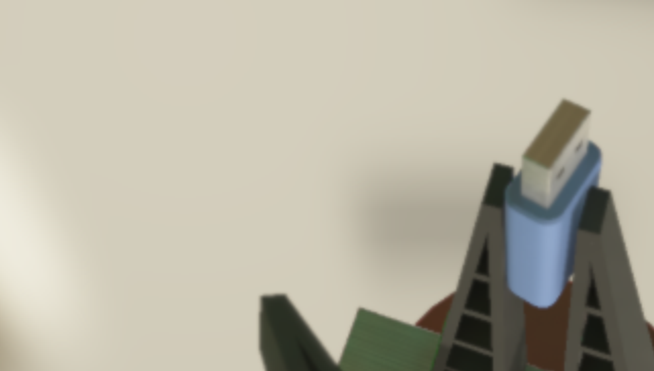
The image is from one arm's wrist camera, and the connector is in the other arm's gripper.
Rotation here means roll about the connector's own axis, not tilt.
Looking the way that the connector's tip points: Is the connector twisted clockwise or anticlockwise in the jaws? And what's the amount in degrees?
Anticlockwise, 16 degrees
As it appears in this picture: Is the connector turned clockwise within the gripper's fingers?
Yes
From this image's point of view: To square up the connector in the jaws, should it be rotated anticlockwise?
Yes
